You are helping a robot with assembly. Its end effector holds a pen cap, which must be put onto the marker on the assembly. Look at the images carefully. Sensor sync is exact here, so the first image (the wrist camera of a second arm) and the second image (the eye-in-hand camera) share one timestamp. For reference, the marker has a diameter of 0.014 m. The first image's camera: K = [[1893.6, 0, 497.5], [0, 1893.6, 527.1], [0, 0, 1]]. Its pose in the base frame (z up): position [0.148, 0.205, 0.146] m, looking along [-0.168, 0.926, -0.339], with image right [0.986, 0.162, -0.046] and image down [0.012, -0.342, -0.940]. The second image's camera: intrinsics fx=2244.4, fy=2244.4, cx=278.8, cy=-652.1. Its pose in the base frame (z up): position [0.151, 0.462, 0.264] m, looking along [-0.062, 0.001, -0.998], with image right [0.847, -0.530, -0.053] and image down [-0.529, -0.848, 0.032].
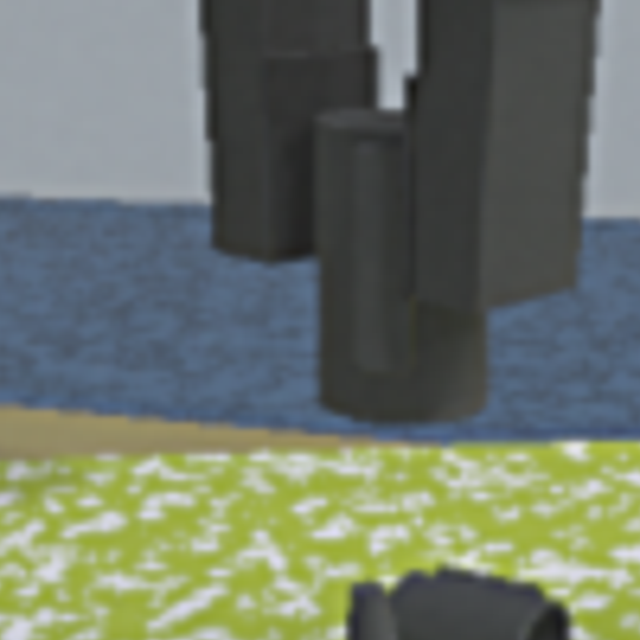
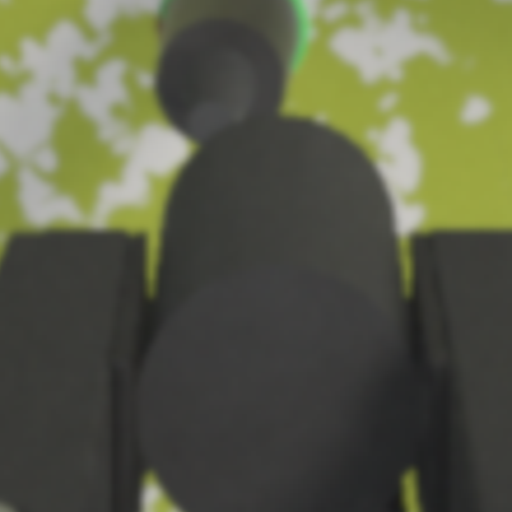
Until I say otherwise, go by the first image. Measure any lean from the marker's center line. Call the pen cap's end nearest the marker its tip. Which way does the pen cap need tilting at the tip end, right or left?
Right
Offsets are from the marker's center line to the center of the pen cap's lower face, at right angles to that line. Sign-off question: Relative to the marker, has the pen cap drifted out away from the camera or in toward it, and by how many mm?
In toward the camera, 5 mm
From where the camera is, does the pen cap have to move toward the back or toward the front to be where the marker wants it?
back
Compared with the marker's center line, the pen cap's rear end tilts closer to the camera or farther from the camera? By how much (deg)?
0°
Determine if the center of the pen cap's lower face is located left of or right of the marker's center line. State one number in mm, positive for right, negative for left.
6
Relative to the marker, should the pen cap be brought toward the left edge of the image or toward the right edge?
It should be brought toward the left edge.
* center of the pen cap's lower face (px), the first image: x=403, y=402
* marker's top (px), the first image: x=366, y=587
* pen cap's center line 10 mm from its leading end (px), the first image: x=403, y=313
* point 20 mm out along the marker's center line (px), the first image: x=354, y=423
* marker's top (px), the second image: x=210, y=125
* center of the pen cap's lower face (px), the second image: x=279, y=231
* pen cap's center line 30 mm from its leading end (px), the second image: x=279, y=404
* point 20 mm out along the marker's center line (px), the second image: x=190, y=218
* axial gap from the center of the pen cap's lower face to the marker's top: 24 mm
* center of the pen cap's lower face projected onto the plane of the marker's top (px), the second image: x=293, y=119
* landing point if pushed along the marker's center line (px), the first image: x=415, y=599
